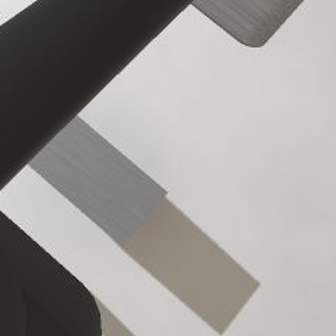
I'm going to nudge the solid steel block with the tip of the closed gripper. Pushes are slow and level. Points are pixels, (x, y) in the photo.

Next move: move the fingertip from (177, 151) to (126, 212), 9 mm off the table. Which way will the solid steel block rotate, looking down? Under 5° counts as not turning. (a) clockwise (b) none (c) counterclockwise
a
